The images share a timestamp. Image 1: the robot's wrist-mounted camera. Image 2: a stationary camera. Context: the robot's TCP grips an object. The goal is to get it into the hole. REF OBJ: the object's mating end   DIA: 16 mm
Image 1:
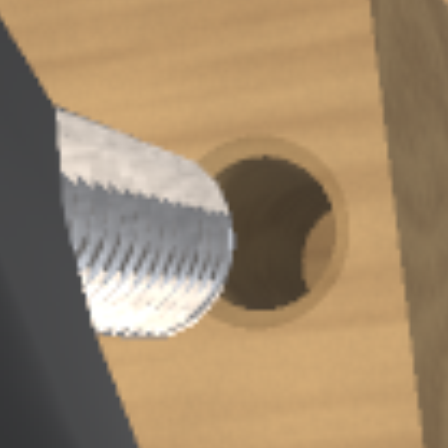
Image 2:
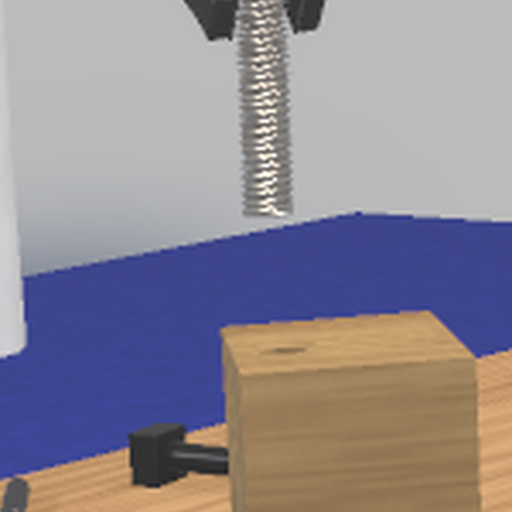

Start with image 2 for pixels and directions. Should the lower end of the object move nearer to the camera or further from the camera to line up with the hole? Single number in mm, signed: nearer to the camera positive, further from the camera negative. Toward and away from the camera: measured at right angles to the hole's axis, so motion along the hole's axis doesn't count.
4.6
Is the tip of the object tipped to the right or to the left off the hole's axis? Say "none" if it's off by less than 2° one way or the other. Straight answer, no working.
none
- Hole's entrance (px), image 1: [256, 230]
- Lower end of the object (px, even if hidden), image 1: [149, 244]
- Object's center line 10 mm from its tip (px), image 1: [102, 232]
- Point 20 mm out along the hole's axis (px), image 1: [197, 212]
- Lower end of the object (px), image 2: [268, 215]
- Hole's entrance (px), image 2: [282, 347]
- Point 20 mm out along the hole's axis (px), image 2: [279, 280]
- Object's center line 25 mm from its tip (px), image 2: [265, 129]
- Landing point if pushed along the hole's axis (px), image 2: [275, 344]
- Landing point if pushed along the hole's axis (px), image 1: [276, 272]
